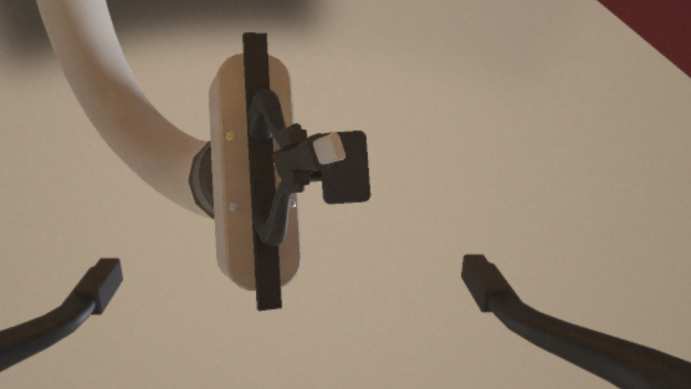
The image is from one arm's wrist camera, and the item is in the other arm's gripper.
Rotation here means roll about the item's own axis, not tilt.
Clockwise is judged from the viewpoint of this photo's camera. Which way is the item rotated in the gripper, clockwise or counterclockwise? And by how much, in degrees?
16 degrees counterclockwise
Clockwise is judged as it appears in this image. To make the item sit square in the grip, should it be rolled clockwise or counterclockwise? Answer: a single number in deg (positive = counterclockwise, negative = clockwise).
-16
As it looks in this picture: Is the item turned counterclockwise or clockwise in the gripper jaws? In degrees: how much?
16 degrees counterclockwise
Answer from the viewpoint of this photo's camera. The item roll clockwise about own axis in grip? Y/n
No
